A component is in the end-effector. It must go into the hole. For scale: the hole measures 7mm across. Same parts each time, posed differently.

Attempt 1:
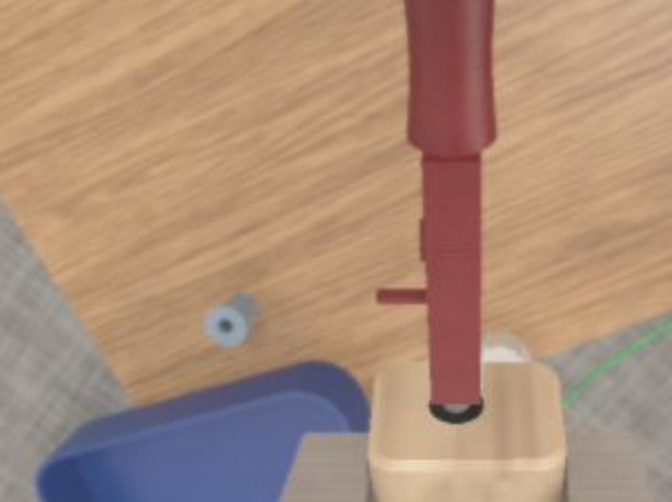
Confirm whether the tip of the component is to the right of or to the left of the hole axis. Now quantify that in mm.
0.0 mm
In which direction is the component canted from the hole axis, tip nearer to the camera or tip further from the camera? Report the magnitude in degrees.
0°
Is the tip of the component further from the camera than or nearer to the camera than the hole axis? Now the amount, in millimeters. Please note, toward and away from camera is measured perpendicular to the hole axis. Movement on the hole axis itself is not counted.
0.0 mm
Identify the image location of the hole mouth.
[456, 405]
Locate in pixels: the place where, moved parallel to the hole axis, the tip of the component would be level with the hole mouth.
[456, 405]
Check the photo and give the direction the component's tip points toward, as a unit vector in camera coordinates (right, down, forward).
[0.00, 0.73, 0.69]

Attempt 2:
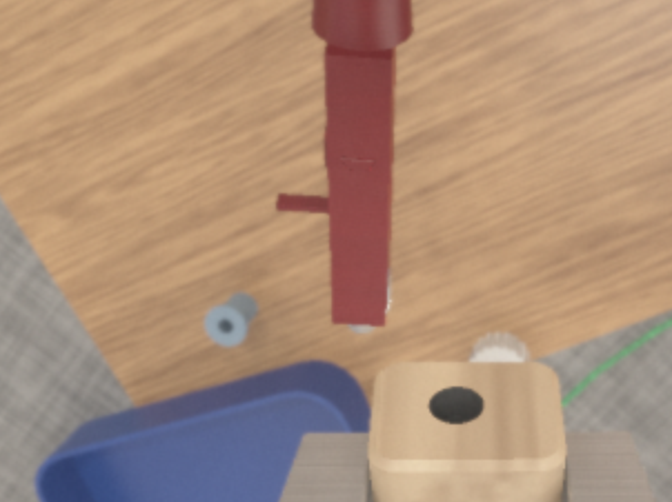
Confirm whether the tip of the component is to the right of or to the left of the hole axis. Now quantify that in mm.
10.8 mm left
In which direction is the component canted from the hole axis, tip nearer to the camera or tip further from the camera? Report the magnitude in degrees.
5° further
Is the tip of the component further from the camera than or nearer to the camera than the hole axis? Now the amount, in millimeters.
1.9 mm further
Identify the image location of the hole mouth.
[456, 405]
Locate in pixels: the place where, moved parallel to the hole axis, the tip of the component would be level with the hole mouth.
[369, 399]
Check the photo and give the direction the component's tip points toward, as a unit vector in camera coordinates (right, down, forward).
[-0.09, 0.66, 0.74]

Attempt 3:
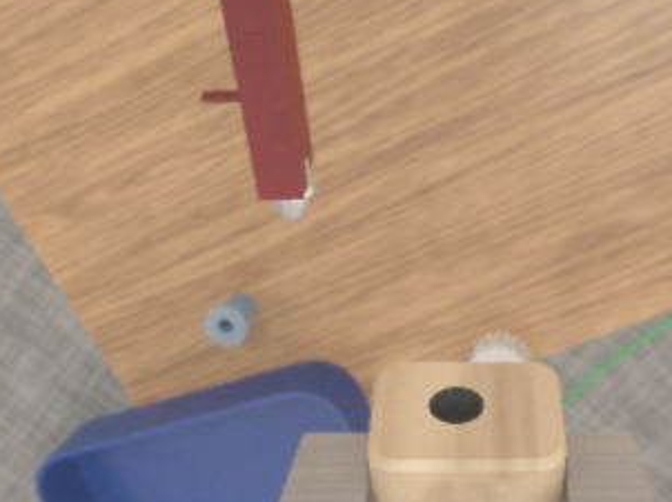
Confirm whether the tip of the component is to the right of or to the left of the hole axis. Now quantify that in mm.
18.9 mm left
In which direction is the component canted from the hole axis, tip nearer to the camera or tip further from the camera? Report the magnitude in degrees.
1° nearer
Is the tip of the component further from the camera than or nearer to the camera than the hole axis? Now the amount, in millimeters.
28.8 mm further
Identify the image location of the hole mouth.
[456, 405]
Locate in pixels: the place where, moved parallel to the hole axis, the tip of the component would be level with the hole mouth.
[303, 282]
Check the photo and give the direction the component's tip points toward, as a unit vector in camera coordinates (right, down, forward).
[0.02, 0.73, 0.68]
